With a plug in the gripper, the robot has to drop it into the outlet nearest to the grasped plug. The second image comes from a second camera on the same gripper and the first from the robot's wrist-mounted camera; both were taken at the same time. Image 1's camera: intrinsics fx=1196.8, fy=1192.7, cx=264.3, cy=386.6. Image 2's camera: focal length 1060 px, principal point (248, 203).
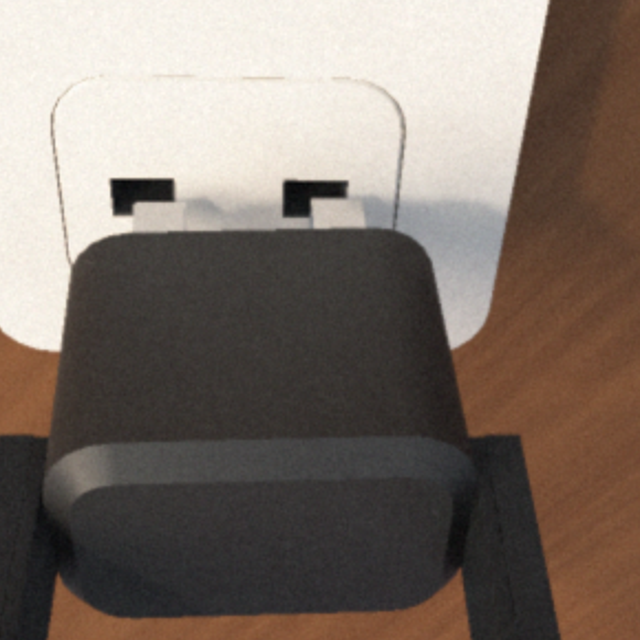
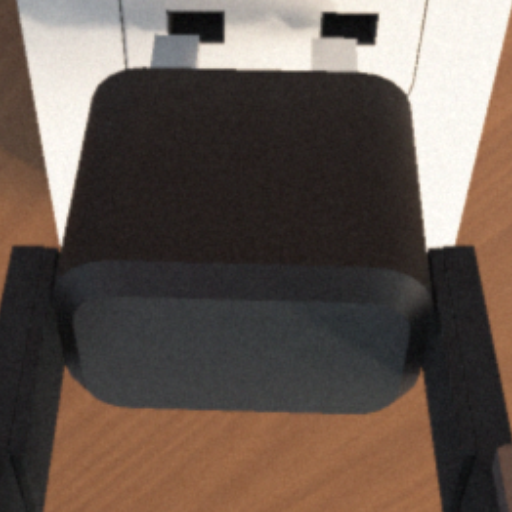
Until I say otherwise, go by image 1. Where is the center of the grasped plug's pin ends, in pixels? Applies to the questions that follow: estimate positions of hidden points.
(248, 211)

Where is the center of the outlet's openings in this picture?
(229, 198)

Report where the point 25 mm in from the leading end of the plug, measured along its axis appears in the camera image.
(253, 345)

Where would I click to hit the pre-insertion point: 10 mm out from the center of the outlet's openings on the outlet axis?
(227, 246)

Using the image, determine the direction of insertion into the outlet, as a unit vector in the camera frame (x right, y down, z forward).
[0.00, -0.70, 0.71]

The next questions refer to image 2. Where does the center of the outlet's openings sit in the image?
(272, 28)

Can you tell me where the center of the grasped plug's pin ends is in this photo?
(255, 45)

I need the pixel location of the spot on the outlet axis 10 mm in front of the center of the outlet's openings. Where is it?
(273, 73)

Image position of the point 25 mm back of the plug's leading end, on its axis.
(249, 170)

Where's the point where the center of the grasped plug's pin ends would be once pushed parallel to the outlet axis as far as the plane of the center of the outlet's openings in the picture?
(255, 30)

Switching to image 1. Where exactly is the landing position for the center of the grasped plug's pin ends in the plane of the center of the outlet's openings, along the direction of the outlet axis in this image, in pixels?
(248, 195)

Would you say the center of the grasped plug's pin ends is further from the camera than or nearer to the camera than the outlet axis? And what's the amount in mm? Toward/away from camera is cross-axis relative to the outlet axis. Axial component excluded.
0.5 mm nearer

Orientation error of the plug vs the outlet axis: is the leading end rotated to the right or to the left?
Left

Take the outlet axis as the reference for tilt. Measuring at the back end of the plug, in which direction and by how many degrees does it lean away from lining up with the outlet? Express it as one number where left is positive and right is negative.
-2°
